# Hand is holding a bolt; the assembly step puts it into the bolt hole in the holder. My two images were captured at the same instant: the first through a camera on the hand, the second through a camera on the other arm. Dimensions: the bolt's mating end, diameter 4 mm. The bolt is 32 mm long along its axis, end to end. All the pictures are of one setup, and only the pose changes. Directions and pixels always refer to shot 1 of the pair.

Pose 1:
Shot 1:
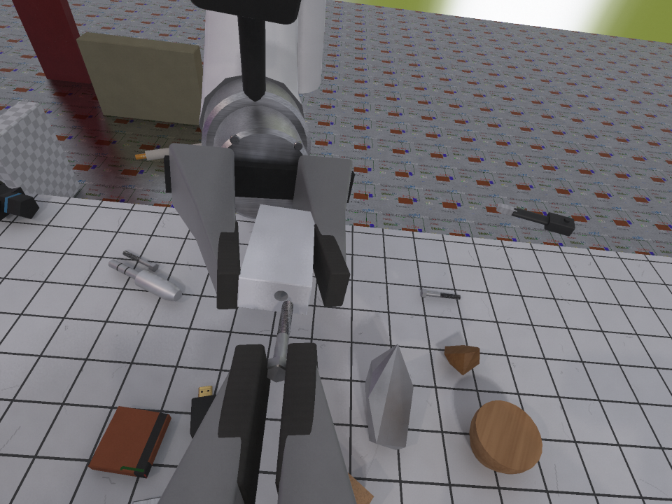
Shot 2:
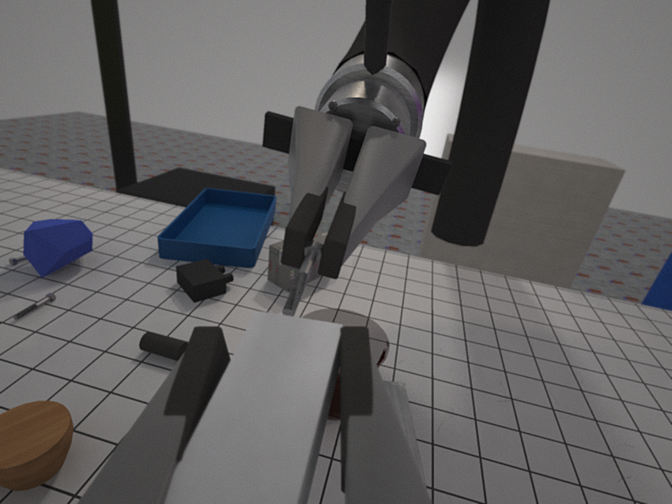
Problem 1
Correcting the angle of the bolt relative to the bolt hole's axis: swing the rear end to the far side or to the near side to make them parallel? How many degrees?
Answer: 5° to the far side
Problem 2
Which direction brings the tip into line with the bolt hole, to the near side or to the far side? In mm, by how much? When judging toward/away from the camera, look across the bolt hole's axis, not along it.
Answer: 0.6 mm to the far side
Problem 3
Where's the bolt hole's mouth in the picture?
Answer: (281, 296)
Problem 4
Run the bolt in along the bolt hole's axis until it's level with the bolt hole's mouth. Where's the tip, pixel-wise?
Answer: (288, 295)
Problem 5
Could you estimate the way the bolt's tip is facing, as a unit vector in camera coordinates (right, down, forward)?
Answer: [-0.02, -0.49, 0.87]

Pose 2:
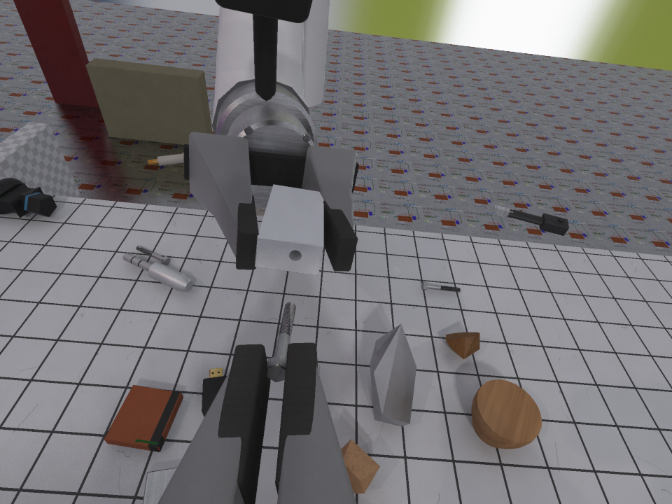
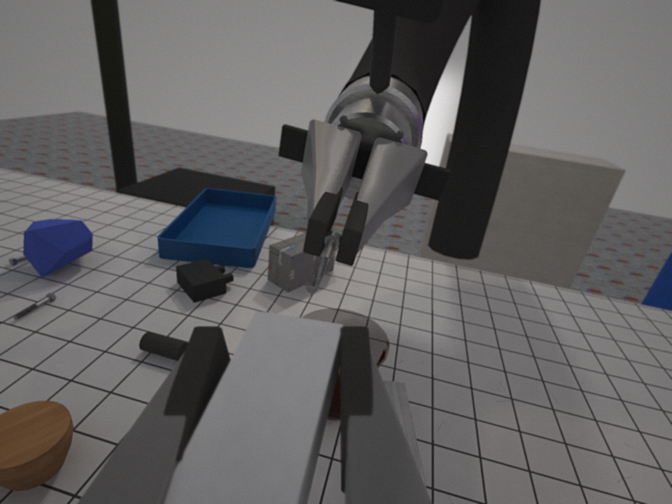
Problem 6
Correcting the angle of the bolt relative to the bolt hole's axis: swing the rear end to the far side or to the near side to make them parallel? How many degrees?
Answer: 3° to the far side
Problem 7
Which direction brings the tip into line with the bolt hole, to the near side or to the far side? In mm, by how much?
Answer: 6.4 mm to the near side
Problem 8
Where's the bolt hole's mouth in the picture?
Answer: (295, 255)
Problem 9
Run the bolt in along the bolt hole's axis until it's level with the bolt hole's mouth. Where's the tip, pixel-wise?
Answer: (294, 269)
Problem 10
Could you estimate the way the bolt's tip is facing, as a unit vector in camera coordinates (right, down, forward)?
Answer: [0.01, -0.47, 0.88]

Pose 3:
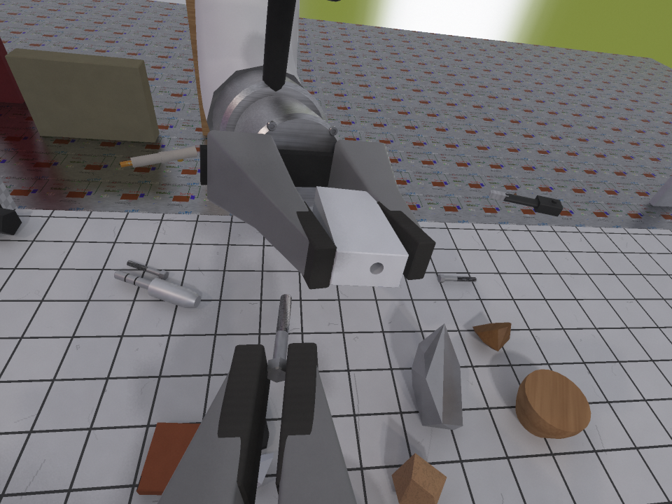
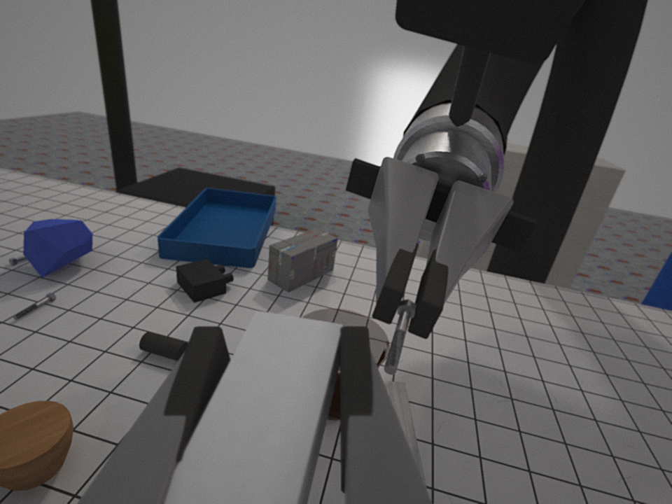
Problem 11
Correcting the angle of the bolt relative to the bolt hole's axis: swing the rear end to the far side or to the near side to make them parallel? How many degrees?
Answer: 2° to the near side
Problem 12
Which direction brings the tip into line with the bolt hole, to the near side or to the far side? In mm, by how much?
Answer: 1.4 mm to the near side
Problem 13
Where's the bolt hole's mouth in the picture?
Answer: (376, 268)
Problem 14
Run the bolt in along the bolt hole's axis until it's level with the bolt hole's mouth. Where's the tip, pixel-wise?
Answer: (286, 295)
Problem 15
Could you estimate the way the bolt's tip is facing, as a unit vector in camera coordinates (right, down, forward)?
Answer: [-0.03, -0.59, 0.81]

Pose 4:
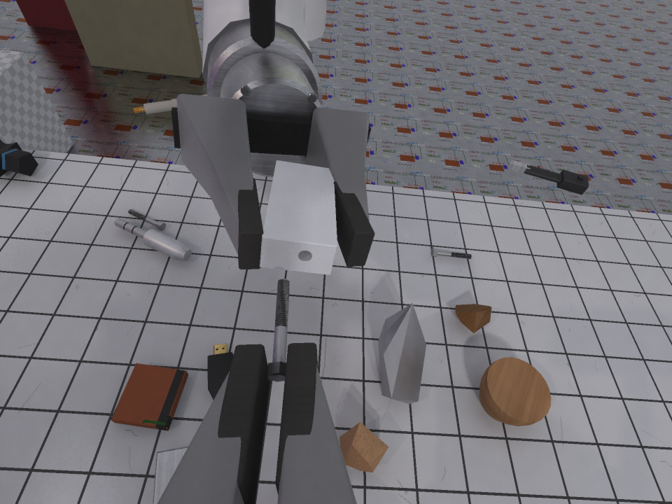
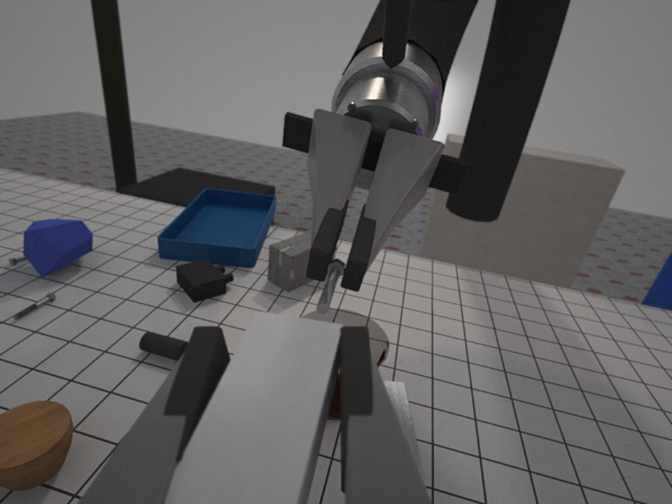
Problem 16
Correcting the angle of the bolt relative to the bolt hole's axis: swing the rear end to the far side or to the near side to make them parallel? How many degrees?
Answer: 14° to the near side
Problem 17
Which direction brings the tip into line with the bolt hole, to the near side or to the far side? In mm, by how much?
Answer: 1.8 mm to the near side
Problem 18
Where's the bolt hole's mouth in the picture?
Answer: (305, 255)
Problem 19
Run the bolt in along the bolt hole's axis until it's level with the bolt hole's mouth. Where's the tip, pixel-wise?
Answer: (286, 258)
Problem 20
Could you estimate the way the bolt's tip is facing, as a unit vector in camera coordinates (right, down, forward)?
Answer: [-0.03, -0.81, 0.58]
